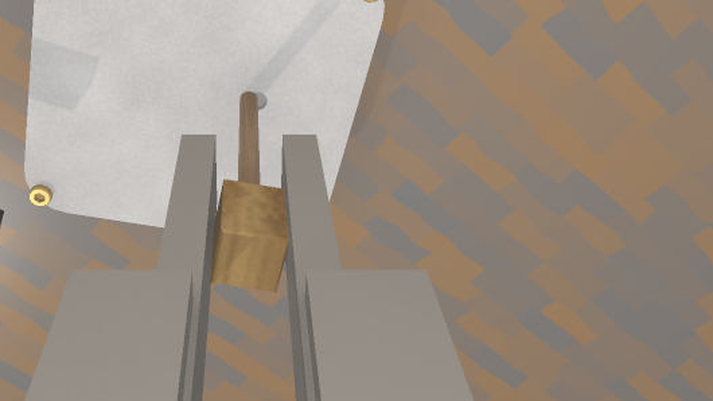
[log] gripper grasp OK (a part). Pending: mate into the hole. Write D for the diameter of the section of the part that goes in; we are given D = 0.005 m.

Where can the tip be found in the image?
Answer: (248, 99)
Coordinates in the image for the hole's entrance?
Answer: (256, 101)
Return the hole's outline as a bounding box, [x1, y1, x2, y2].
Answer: [246, 92, 267, 110]
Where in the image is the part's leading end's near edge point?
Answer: (248, 91)
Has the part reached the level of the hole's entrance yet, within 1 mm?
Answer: Yes
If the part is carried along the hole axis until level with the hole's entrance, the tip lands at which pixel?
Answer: (248, 99)
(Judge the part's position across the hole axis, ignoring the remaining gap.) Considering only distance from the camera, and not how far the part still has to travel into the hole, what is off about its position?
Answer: It is too close to the camera
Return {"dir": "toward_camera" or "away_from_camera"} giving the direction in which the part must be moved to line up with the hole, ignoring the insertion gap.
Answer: {"dir": "away_from_camera"}
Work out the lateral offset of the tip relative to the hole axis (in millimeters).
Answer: 2 mm
